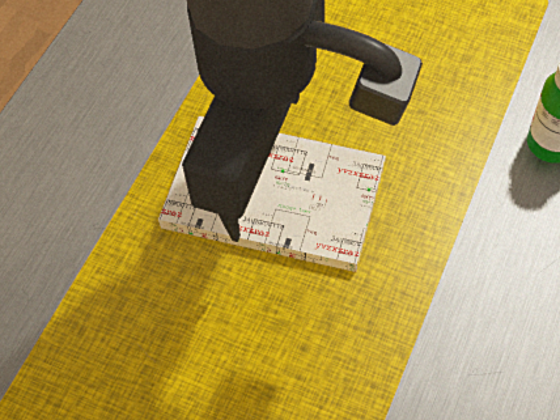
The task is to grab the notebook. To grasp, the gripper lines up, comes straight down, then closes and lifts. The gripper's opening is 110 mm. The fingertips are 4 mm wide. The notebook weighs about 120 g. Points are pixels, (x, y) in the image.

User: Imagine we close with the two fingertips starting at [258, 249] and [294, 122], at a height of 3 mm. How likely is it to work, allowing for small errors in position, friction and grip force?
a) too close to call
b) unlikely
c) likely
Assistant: a
